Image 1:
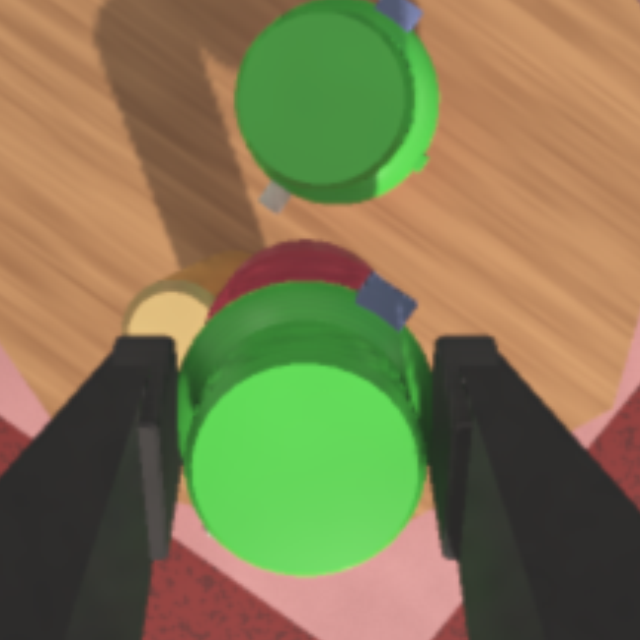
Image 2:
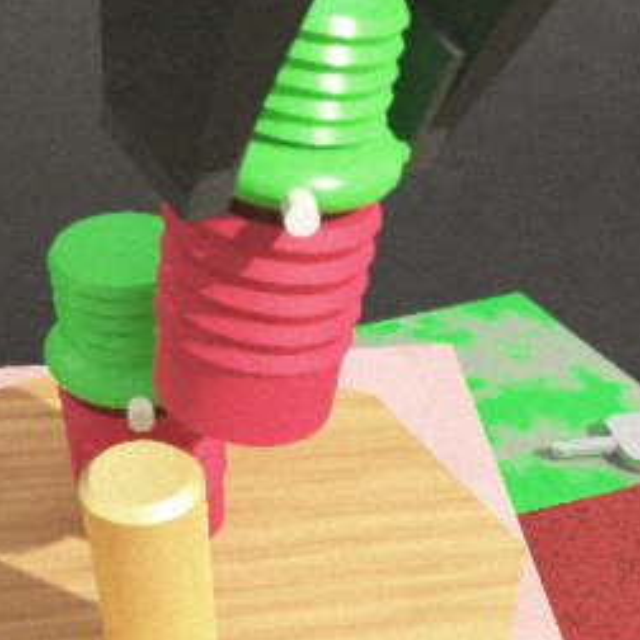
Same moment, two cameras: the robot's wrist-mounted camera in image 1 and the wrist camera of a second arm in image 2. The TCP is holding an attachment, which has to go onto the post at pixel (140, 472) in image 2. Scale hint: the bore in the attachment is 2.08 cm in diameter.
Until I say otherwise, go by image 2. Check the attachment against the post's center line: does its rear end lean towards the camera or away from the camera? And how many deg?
away, 1 deg
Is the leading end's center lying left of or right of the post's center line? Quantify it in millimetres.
right, 18 mm
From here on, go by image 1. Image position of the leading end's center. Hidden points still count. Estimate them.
(305, 328)
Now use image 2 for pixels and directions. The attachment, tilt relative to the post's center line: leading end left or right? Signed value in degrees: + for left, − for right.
9
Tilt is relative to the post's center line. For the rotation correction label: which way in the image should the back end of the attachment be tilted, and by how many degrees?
Left, 9°
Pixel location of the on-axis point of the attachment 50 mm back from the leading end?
(288, 106)
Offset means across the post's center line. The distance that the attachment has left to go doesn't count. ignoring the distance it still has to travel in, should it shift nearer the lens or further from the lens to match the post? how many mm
nearer the lens, 16 mm
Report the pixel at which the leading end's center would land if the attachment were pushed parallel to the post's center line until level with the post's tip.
(244, 405)
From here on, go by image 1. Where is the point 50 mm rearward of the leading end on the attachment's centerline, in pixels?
(305, 423)
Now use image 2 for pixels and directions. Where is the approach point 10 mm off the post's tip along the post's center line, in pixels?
(134, 424)
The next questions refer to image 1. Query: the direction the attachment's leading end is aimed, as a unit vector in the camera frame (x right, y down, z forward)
[0.00, -0.30, 0.95]
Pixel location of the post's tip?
(173, 337)
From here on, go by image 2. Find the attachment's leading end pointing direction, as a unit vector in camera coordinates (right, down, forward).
[-0.22, 0.70, 0.68]
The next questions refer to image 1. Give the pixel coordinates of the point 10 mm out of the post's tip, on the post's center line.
(158, 348)
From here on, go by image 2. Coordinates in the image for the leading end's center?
(243, 391)
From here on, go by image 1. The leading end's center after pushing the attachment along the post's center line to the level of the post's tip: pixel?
(307, 325)
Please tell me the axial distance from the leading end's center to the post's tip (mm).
3 mm
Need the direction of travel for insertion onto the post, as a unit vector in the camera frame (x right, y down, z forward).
[0.14, -0.22, 0.96]
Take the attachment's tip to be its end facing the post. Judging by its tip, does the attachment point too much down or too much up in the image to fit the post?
up
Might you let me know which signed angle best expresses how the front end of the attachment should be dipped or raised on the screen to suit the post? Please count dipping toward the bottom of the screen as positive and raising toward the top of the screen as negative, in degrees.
+4°
